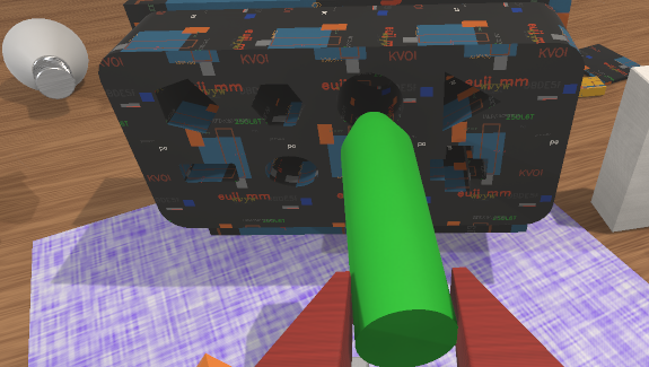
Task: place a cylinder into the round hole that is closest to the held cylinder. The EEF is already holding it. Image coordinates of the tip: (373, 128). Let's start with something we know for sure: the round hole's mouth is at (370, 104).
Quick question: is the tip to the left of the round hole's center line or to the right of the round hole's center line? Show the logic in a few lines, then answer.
Tip at (373, 128), round hole at (370, 104)
Gap along the axis ≈ 12.2 mm
Pushed straight in, it lands at (374, 111)
Its miss has a component of 5.4 px to the right
Scale that way ≈ 2.62 px/mm
Offset = 5.4 / 2.62 = 2.1 mm
Answer: Right
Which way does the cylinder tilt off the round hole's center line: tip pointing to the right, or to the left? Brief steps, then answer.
Tip at (373, 128)
50 mm back along its center line: (388, 223)
If it were straight, that would be at (364, 221)
The difference has a component of 24.2 px to the right
At about 3.4 px/mm, that's 24.2 / 3.4 = 7.1 mm
Its back end leans asin(7.1 / 50) = 8° that way, so its tip points to the left
Answer: Left
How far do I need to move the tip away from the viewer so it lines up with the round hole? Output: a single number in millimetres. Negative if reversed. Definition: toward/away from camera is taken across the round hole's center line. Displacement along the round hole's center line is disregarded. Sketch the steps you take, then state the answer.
Tip at (373, 128), round hole at (370, 104)
Gap along the axis ≈ 12.2 mm
Pushed straight in, it lands at (374, 111)
Its miss has a component of 6.5 px away from the viewer
Scale that way ≈ 2.3 px/mm
Offset = 6.5 / 2.3 = 2.8 mm
Answer: -2.8
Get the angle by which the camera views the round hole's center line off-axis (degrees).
30
